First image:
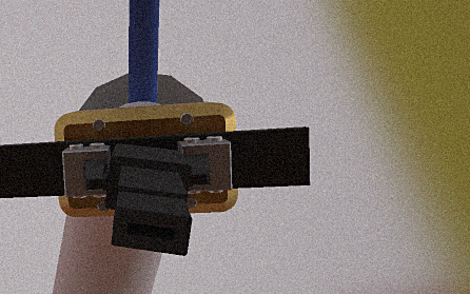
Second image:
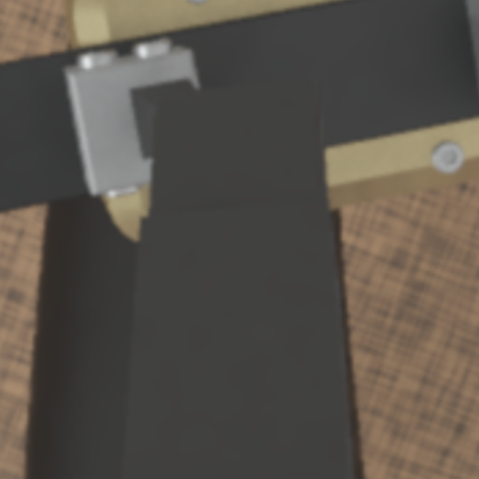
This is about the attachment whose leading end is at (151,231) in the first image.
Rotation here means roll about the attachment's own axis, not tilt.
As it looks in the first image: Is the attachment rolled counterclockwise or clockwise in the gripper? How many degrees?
10.1° clockwise
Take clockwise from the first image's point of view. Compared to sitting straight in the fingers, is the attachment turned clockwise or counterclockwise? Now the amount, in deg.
10.1° clockwise
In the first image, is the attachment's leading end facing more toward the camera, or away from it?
Toward
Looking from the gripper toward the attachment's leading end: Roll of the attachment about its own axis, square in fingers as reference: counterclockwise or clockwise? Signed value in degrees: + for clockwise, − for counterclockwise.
-10.1
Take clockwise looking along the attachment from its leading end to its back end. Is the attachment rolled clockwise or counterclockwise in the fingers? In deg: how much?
10.1° clockwise
